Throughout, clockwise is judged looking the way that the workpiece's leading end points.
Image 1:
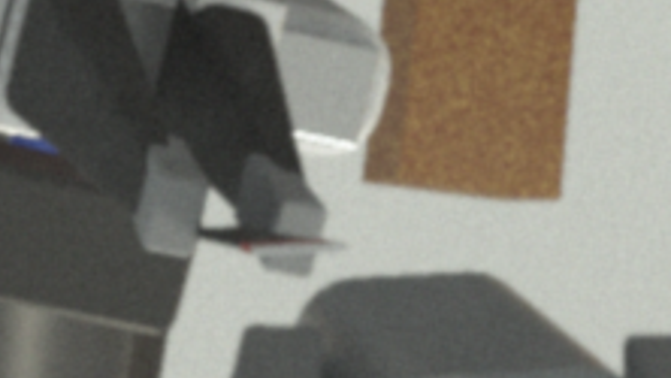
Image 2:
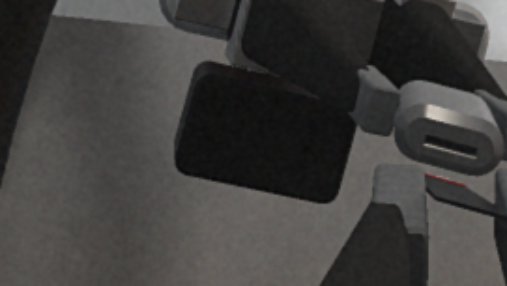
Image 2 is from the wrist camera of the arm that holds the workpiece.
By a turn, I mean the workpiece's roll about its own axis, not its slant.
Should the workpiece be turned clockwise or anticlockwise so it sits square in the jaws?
Anticlockwise
